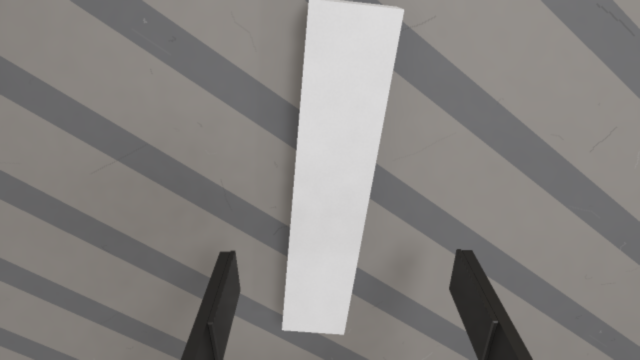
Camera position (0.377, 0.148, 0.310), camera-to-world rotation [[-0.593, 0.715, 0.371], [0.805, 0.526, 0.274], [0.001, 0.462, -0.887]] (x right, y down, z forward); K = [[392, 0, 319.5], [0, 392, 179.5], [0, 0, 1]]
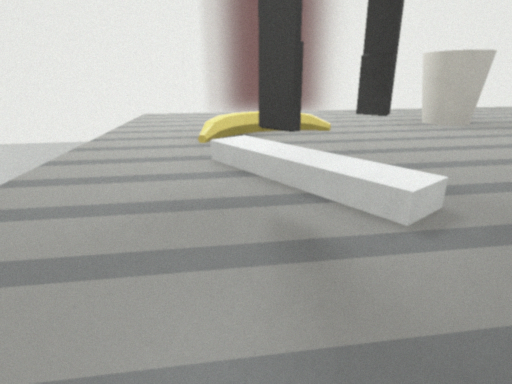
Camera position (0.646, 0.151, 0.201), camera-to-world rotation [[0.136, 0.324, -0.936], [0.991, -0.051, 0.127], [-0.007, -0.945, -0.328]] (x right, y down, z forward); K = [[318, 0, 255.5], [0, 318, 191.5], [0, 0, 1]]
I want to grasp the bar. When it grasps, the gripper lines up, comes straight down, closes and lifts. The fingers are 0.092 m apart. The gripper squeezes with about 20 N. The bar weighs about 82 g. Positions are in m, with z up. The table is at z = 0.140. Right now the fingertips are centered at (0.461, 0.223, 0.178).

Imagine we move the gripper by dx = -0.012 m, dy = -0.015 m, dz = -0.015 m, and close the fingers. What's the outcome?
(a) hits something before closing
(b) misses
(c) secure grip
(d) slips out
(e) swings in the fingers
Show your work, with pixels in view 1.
Open fingertips: (228, 214) and (436, 213)
Their height above the table: 0.023 m
Way in: clear.
Between the pads: nothing. They close 0.007 m short of it.
Answer: b

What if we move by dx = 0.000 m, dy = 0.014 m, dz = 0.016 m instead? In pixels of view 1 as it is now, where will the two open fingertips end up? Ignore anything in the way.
(261, 312) and (488, 311)
